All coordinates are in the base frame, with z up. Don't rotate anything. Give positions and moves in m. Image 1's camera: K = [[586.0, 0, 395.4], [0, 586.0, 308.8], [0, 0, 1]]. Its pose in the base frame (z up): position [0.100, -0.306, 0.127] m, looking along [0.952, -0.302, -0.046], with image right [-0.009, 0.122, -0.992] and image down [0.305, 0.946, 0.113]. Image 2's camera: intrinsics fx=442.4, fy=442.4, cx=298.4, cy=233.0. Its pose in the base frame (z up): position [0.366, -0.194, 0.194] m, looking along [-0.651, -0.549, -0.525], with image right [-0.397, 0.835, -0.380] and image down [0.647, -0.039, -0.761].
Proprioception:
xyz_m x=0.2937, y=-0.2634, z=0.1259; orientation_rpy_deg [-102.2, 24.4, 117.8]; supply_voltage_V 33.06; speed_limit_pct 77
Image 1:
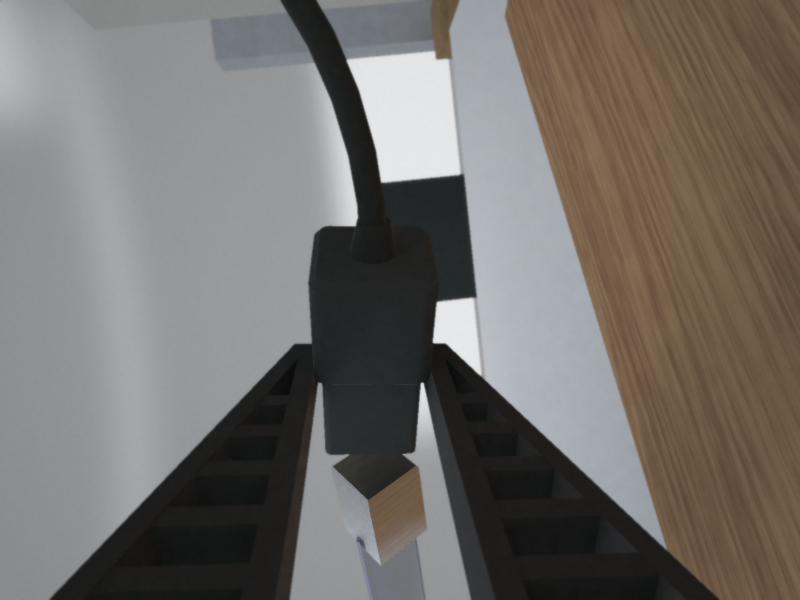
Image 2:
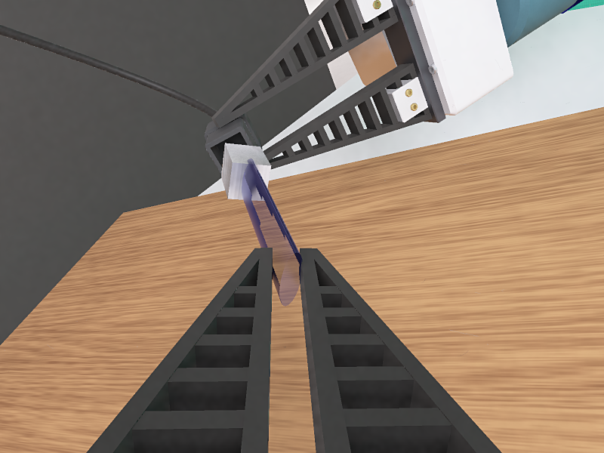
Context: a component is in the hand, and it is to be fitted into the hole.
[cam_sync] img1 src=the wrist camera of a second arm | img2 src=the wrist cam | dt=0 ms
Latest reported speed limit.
77%
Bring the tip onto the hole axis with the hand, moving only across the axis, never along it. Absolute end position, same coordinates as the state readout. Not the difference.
x=0.2952, y=-0.2656, z=0.1268
